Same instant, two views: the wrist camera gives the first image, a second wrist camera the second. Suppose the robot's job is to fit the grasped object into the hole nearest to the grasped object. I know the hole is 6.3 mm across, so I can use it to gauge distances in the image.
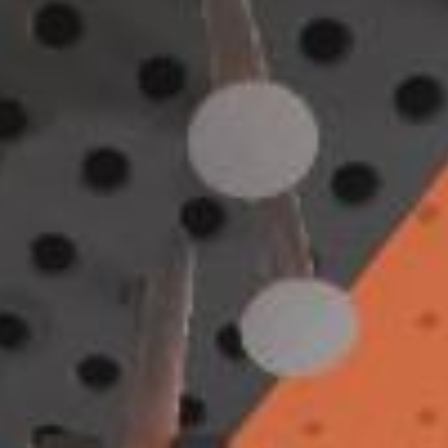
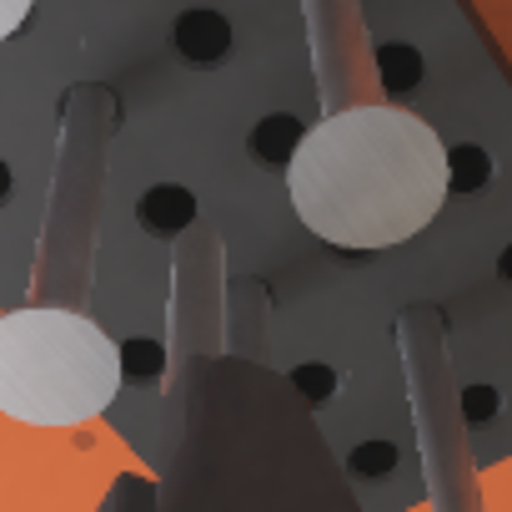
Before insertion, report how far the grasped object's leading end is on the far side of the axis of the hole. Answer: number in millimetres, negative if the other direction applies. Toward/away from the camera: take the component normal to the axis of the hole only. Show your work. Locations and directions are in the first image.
The first image: leading end at (178, 222), hole at (201, 220)
The second image: leading end at (199, 217), hole at (170, 211)
Let g be the gap along the axis, d the offset away from the first image's camera, and s the offset to the right in the first image
s ≈ -3.1 mm
In the first image it looks 0.0 mm out along the axis: 0.49 g + 0.87 d + 0.02 s = 0.0
In the second image it looks 0.5 mm out along the axis: 0.51 g - 0.26 d + 0.82 s = 0.5
Solving: g = 4.7 mm, d = -2.6 mm
So: -2.6

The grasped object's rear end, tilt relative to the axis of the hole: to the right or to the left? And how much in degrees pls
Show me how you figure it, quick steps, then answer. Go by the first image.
Leading end at (178, 222)
30 mm back along its center line: (160, 358)
If it were straight, that would be at (186, 347)
The difference has a component of 27.0 px to the left
At about 8.57 px/mm, that's 27.0 / 8.57 = 3.2 mm
Its rear end leans asin(3.2 / 30) = 6° that way, so its leading end points to the right
So: 6° left

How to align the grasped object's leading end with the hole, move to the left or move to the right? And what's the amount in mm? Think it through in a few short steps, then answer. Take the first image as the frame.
Leading end at (178, 222), hole at (201, 220)
Gap along the axis ≈ 4.7 mm
Pushed straight in, it lands at (177, 205)
Its miss has a component of 22.1 px to the left
Scale that way ≈ 7.15 px/mm
Offset = 22.1 / 7.15 = 3.1 mm
So: 3.1 mm right

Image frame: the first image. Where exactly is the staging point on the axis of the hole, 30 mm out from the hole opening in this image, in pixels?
(212, 341)

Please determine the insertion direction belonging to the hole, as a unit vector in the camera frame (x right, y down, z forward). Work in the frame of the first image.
[0.00, -0.66, 0.75]

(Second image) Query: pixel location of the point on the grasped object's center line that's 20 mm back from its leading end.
(197, 299)

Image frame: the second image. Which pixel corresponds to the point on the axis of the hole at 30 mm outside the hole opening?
(162, 367)

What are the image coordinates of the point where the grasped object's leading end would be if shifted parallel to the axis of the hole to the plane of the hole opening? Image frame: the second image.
(200, 196)
